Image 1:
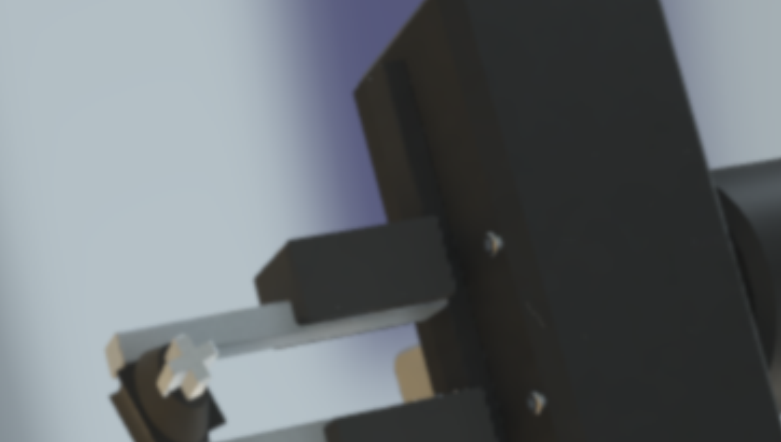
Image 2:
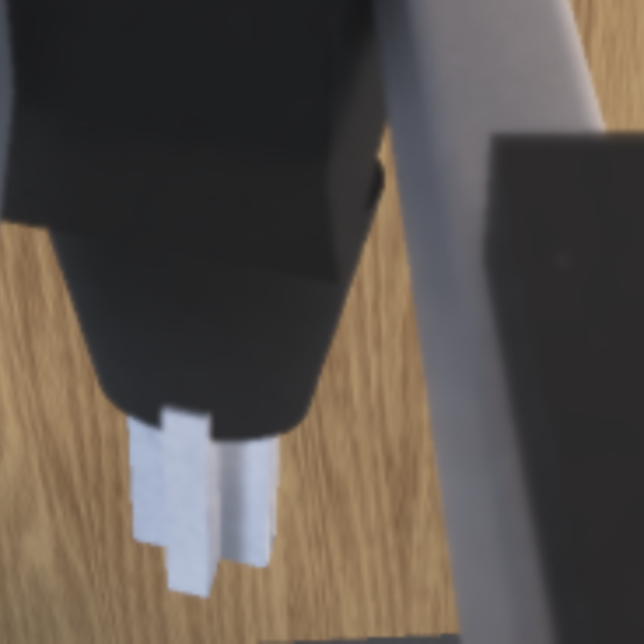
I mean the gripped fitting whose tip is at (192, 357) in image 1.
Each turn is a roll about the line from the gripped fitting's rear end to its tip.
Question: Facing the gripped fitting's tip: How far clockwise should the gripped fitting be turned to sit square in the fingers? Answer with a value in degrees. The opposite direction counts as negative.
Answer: 15.0
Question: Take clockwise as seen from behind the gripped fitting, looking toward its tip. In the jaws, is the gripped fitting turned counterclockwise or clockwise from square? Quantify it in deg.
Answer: clockwise, 15.0 deg
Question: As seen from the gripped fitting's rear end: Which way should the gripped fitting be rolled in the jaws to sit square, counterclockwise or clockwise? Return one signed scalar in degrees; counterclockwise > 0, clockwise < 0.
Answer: 15.0
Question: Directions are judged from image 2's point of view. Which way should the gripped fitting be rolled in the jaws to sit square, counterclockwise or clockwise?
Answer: counterclockwise
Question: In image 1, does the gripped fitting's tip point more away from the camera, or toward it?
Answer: toward
